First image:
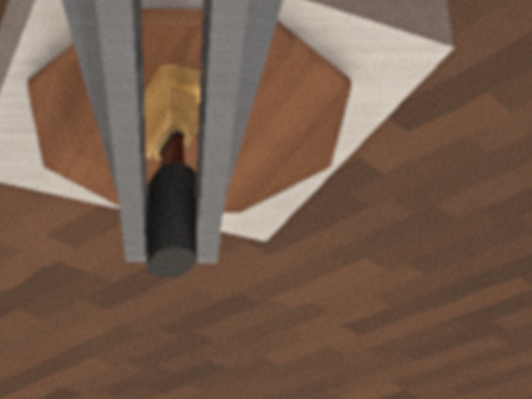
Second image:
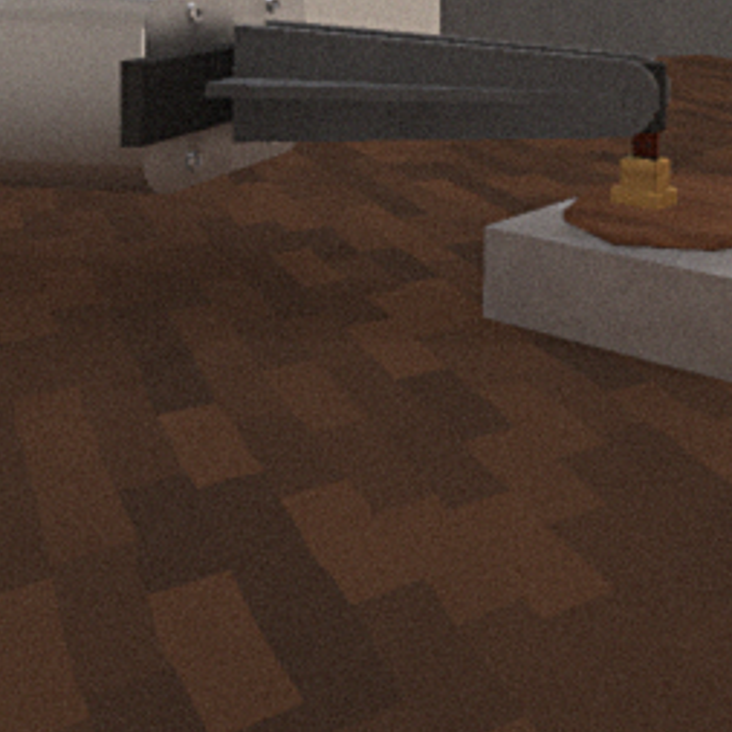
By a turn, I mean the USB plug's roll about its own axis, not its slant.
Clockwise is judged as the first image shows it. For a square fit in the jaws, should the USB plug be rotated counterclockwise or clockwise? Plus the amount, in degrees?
22° counterclockwise
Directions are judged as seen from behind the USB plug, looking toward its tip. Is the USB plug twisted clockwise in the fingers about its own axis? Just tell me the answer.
Yes
